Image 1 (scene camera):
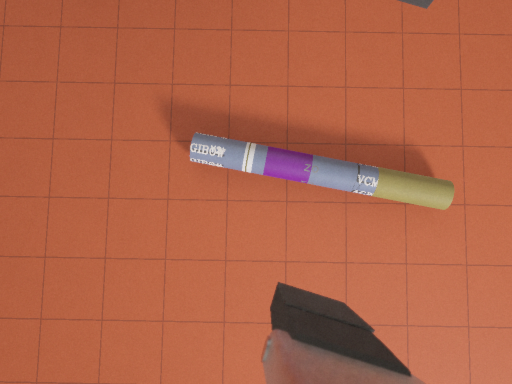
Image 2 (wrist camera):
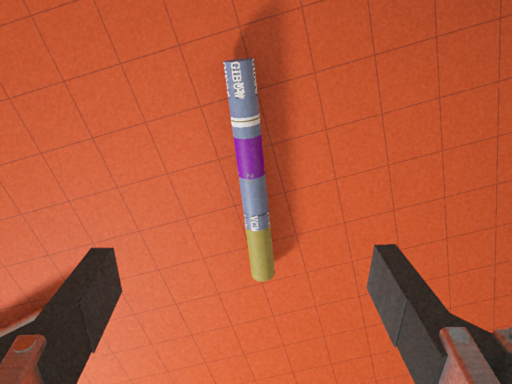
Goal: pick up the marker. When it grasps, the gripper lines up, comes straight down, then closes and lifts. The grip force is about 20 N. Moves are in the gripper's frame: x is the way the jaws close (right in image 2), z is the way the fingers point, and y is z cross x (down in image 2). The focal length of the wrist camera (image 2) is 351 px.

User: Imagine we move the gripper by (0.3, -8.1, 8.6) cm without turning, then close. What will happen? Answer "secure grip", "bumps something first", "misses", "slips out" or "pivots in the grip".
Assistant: misses

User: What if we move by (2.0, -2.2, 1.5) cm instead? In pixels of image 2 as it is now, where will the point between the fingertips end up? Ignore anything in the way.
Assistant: (295, 197)

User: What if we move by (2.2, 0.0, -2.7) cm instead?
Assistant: (316, 322)

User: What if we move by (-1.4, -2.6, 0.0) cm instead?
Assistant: (203, 209)

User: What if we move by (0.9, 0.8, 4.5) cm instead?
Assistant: (263, 224)

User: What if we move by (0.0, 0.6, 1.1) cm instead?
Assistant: (245, 263)

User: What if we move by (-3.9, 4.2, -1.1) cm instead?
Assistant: (149, 372)
